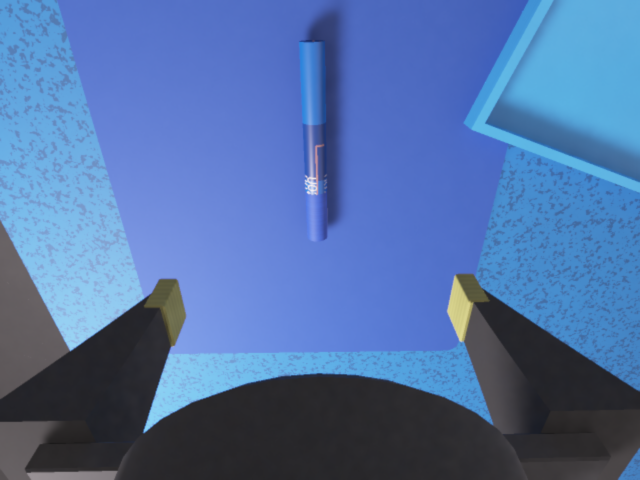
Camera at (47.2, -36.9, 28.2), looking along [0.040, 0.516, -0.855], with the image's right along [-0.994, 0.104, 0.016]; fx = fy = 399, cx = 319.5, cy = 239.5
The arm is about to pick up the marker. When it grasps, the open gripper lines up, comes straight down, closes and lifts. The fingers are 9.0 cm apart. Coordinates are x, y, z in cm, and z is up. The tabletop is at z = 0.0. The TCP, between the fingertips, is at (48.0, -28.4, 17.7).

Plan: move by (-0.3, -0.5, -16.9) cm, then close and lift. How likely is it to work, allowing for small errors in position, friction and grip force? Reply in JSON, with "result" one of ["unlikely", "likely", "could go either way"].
{"result": "could go either way"}

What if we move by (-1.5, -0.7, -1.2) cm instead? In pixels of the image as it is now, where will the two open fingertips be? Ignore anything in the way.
(228, 257) and (483, 253)

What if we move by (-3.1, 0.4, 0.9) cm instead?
(274, 315) and (555, 310)

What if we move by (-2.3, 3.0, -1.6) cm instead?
(269, 324) and (490, 320)

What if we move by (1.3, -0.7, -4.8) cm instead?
(179, 215) and (388, 212)
